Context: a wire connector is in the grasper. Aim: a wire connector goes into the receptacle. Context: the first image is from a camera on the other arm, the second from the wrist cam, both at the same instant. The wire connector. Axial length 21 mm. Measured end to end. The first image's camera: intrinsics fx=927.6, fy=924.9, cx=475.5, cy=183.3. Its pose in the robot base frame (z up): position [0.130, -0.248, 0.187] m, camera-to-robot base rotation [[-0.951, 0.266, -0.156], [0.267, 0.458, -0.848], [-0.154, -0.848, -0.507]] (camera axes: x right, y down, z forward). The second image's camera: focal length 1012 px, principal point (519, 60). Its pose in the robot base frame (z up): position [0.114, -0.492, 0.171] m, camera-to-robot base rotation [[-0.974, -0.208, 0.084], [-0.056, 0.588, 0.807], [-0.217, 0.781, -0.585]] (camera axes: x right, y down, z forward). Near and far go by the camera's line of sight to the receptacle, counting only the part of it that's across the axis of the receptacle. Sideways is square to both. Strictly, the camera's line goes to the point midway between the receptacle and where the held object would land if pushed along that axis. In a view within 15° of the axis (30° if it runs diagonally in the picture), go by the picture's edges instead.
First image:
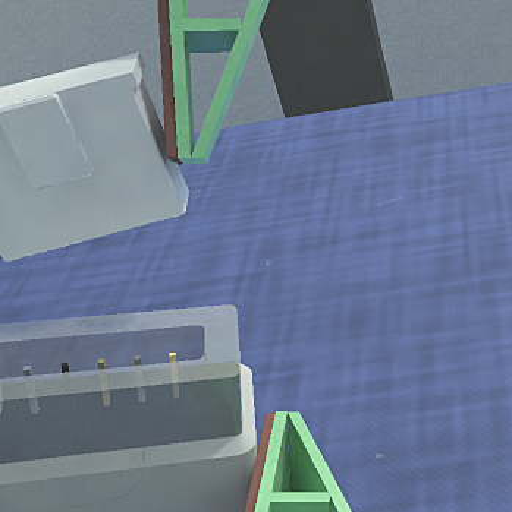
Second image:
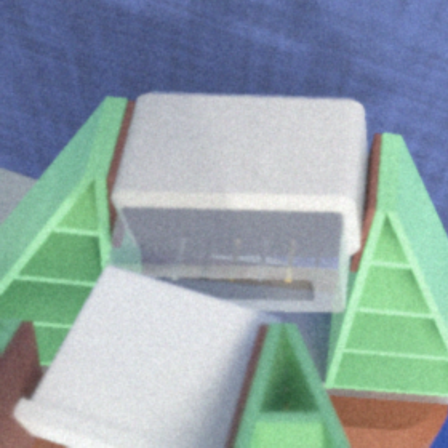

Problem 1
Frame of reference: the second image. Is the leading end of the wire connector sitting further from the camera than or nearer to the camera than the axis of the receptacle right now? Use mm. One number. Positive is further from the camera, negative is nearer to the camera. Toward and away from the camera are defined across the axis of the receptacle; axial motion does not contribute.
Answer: -15.3
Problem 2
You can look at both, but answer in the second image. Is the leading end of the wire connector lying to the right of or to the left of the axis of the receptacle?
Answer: left
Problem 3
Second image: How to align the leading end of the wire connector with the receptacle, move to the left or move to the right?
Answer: right
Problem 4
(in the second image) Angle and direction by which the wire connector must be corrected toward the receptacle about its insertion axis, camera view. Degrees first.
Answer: 4° counterclockwise
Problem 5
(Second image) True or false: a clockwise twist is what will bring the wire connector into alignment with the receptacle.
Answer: False
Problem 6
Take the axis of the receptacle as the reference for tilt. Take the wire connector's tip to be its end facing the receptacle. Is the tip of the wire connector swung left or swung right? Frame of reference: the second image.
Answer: It's swung right.
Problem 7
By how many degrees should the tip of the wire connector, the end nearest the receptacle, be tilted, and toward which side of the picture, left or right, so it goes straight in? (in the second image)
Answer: 15° to the left
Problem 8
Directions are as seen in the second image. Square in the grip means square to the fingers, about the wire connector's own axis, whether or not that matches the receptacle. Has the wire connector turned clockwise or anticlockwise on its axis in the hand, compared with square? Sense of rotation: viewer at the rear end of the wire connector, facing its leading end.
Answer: clockwise
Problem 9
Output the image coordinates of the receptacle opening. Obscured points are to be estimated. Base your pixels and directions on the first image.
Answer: (99, 351)
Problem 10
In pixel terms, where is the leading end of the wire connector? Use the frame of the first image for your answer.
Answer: (99, 226)
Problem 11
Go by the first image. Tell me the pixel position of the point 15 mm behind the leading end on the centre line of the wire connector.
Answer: (52, 127)
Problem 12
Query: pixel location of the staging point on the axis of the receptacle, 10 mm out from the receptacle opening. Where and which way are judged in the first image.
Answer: (90, 281)
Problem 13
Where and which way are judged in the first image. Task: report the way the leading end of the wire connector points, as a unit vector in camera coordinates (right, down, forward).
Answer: [0.20, 0.85, 0.49]
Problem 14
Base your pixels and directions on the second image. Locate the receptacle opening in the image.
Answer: (229, 289)
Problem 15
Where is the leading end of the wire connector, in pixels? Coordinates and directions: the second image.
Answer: (196, 300)
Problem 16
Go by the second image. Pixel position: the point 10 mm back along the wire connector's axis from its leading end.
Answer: (161, 372)
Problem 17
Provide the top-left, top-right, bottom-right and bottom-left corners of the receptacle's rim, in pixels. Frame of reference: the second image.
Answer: (139, 276), (311, 279), (315, 301), (150, 298)
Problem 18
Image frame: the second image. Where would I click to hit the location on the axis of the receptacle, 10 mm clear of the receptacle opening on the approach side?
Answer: (218, 354)
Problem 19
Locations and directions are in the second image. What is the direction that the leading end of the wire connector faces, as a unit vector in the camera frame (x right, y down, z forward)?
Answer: [0.25, -0.76, 0.60]
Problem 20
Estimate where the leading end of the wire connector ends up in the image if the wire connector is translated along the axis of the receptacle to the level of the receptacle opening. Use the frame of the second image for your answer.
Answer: (208, 239)
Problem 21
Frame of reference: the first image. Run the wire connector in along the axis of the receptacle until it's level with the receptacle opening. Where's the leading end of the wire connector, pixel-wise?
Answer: (107, 282)
